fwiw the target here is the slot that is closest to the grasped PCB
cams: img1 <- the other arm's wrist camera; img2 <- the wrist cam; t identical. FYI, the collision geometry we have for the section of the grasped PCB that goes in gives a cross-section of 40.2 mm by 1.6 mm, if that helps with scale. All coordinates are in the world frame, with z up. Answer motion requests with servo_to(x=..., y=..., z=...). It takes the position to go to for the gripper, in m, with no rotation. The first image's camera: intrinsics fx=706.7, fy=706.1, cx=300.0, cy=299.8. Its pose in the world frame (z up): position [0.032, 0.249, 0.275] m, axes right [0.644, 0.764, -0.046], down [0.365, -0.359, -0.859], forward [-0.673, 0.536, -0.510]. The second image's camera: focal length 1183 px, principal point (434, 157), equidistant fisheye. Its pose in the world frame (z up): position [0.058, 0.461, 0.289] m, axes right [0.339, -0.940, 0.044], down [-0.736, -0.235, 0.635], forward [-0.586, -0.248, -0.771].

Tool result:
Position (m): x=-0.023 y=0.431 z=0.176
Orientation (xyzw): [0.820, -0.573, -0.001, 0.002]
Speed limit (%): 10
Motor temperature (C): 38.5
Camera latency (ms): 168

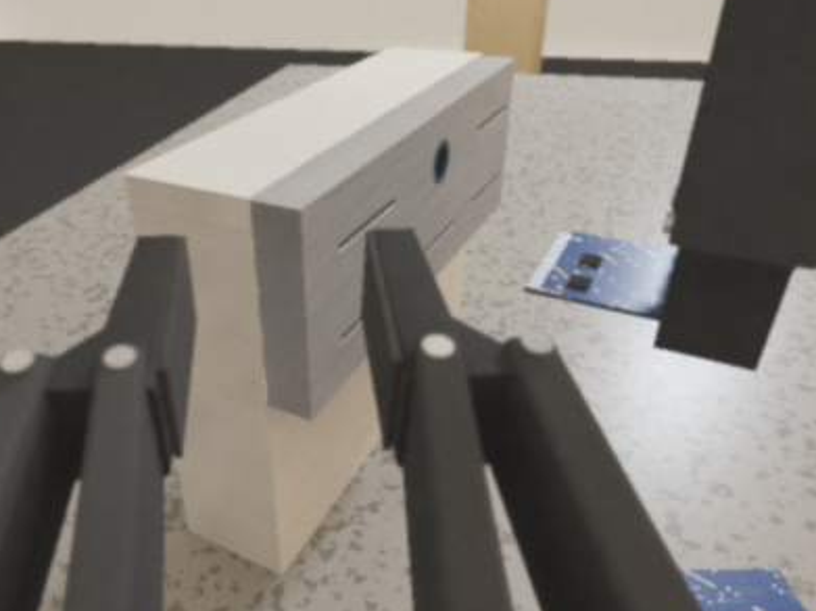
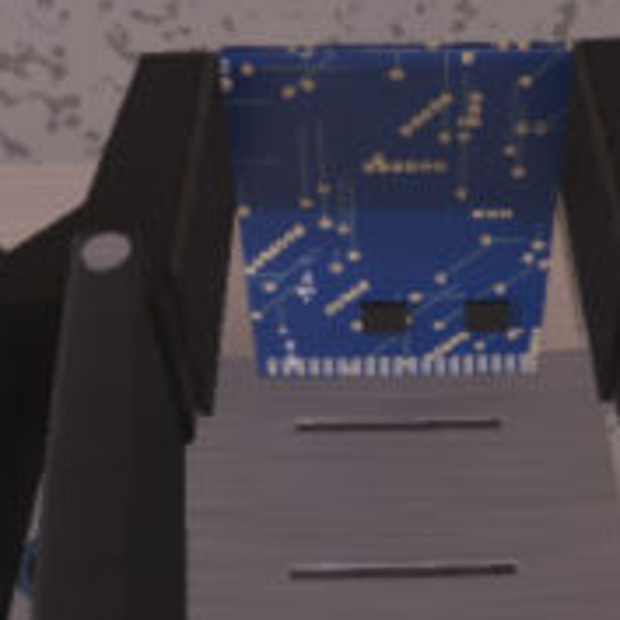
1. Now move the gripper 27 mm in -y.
servo_to(x=-0.023, y=0.404, z=0.176)
